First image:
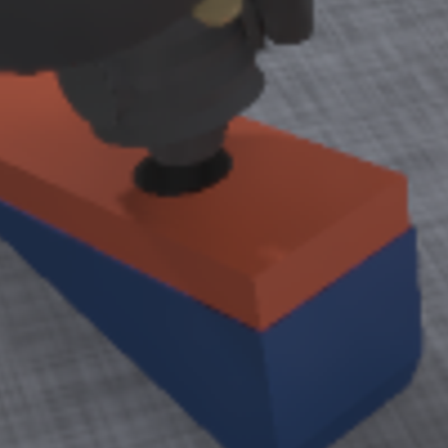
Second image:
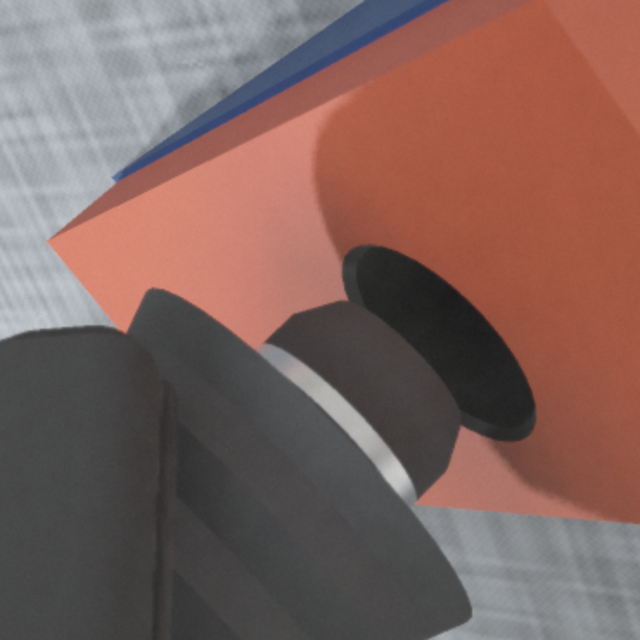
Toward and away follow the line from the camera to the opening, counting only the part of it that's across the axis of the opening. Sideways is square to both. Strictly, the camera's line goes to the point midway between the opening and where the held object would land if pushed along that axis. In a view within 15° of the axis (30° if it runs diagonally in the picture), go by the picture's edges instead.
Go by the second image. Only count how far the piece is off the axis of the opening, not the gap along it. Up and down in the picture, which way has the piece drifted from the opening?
Up
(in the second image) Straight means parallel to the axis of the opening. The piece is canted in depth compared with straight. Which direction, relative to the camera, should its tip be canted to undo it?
Away from the camera
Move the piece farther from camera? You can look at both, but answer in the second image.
Yes
